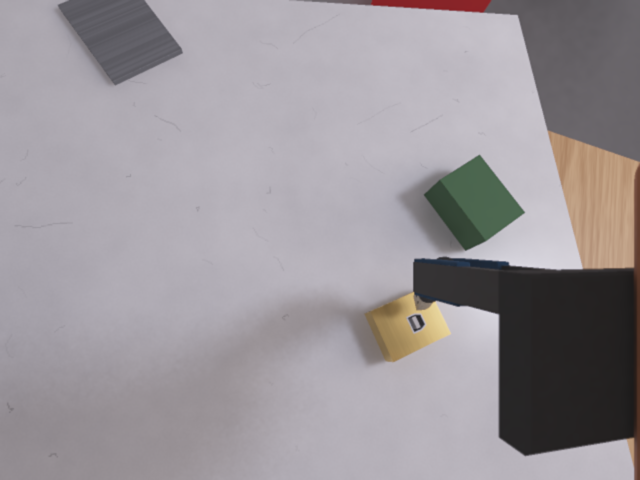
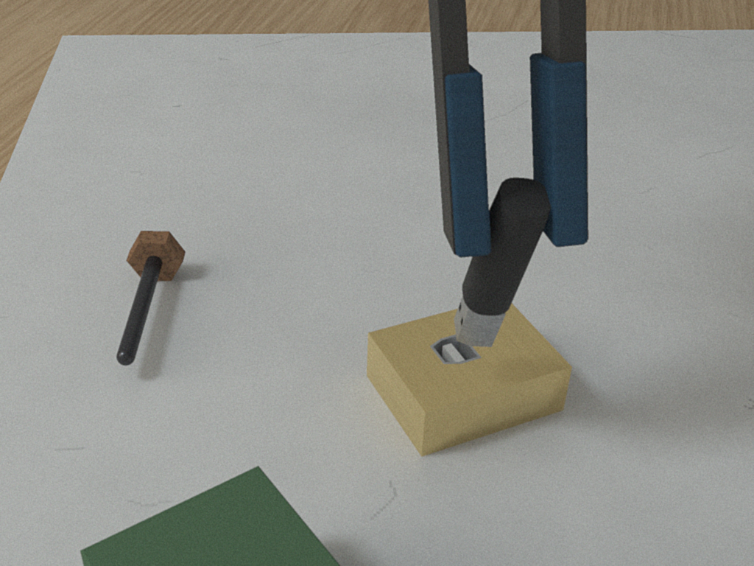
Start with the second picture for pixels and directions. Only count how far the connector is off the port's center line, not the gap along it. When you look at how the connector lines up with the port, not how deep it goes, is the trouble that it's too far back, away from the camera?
No
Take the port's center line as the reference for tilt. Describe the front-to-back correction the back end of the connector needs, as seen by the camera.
Leaning away from the camera
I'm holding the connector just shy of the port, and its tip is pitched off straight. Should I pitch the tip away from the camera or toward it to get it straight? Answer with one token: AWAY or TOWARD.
TOWARD
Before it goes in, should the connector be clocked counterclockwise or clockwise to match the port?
counterclockwise
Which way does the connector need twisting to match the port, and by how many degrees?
Counterclockwise, 21°
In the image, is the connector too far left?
No
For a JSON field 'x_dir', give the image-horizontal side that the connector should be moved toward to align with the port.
left
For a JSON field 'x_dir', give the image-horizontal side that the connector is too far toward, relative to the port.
right
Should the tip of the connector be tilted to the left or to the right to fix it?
The tip should be tilted to the right.
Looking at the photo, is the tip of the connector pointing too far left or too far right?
It's pointing too far left.
